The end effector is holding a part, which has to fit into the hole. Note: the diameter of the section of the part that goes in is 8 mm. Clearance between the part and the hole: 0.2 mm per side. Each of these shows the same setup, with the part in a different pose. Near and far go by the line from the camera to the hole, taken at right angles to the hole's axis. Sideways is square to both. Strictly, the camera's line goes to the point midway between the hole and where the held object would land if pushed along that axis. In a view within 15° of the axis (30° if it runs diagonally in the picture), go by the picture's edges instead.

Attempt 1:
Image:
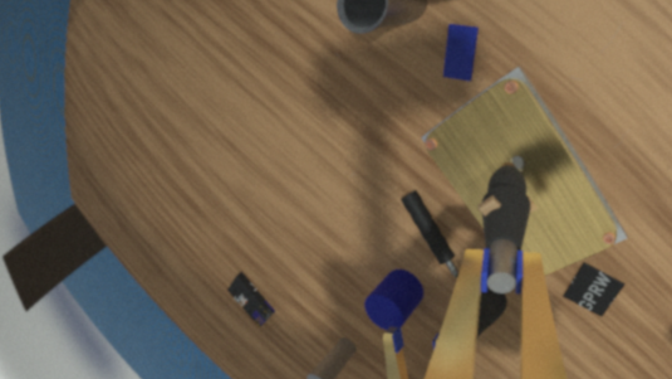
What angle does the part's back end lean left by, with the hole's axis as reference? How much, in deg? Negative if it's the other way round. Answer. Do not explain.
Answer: -16
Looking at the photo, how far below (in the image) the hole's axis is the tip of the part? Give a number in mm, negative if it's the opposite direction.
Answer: 2.3
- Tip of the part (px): [508, 168]

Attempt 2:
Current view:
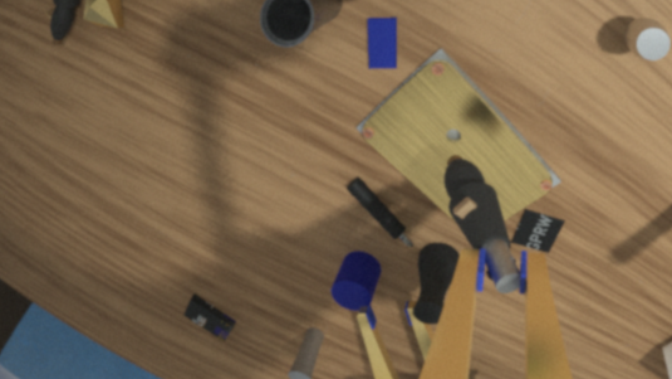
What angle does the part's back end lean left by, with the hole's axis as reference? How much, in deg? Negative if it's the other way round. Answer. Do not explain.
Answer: -21
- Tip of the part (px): [454, 161]

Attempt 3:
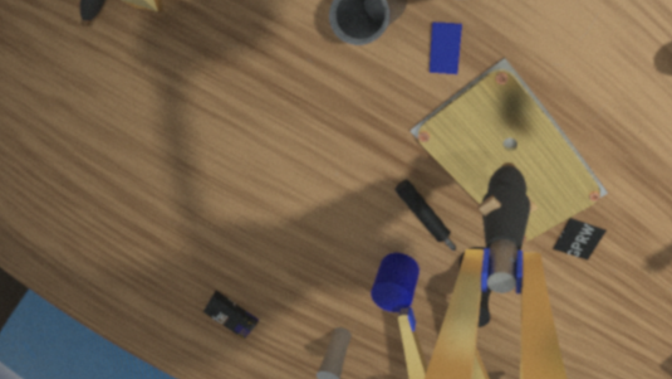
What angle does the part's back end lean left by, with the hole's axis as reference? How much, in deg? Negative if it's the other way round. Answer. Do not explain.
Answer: 0
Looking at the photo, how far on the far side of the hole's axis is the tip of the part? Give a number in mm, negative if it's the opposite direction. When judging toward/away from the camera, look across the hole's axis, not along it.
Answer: 0.0
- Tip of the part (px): [508, 168]

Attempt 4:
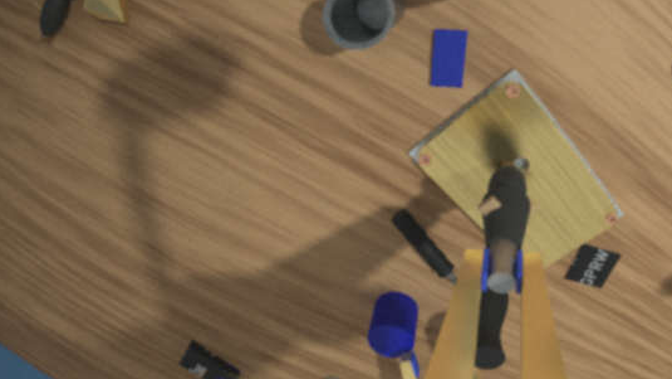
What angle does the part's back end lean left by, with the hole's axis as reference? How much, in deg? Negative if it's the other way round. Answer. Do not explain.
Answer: 6
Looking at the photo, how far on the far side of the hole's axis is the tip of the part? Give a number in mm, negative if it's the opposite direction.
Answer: 0.6
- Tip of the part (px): [508, 168]

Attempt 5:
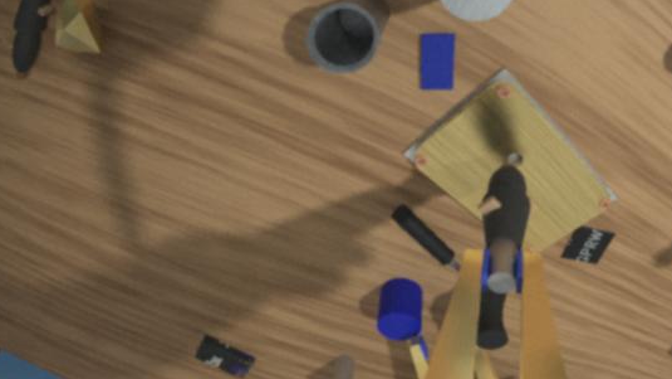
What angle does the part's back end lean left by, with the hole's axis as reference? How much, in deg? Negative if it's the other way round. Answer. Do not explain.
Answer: 6
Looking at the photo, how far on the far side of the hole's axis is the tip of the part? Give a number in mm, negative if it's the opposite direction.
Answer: 0.3
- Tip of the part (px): [508, 168]

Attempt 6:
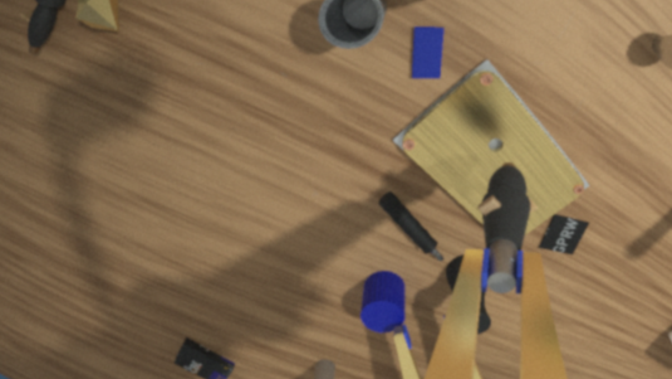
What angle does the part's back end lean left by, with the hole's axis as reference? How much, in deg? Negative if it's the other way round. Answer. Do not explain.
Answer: 11
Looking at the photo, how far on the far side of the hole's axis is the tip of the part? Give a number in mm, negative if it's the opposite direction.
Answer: 0.9
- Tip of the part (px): [508, 168]

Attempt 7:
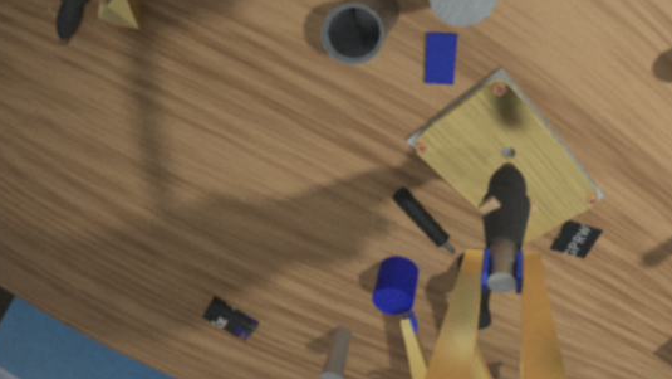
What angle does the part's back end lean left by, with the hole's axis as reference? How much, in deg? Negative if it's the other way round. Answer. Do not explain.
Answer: 2
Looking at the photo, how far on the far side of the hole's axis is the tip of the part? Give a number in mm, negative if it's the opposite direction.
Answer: -5.6
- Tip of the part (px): [508, 168]

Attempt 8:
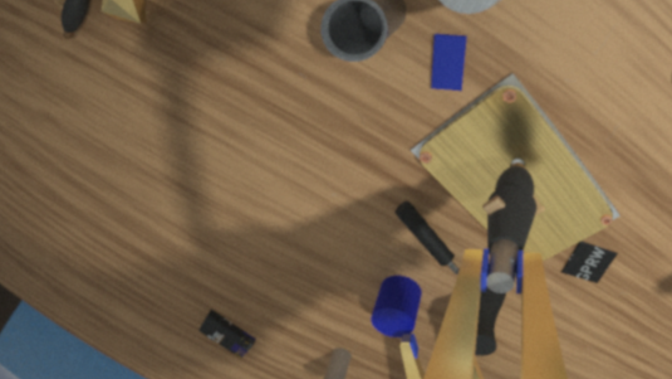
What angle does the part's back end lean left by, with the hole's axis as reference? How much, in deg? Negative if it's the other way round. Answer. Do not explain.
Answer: 4
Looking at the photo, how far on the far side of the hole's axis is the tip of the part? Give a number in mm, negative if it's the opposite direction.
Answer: -2.3
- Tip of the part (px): [518, 169]
